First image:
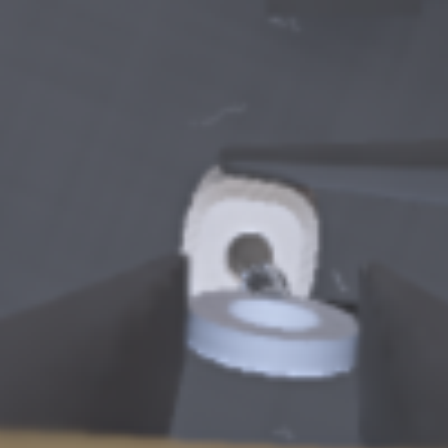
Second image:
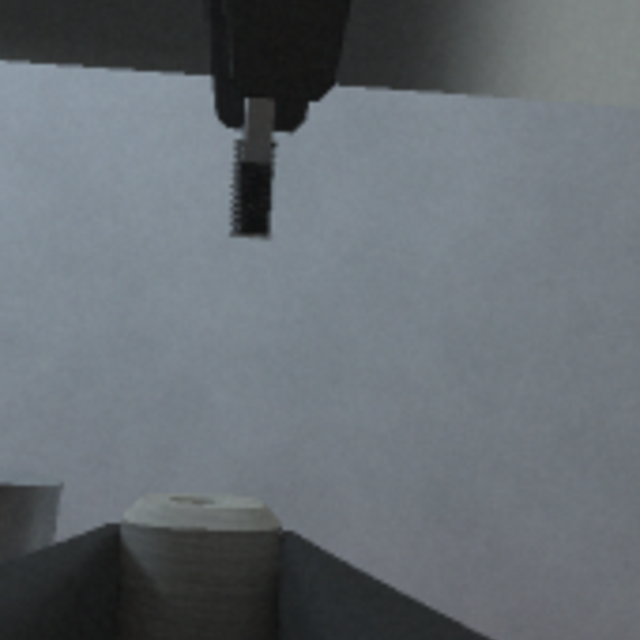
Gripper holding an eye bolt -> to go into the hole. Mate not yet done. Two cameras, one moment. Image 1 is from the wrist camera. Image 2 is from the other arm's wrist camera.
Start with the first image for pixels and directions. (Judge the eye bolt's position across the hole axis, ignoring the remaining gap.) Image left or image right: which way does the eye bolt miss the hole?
Image right

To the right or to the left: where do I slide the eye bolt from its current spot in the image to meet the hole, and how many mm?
To the left, 2.5 mm

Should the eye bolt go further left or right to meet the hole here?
left

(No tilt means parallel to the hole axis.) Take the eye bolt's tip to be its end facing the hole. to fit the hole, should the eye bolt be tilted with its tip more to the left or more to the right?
right

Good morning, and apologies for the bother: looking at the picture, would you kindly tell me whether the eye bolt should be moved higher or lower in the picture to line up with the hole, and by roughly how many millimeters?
Lower, by 3.5 mm
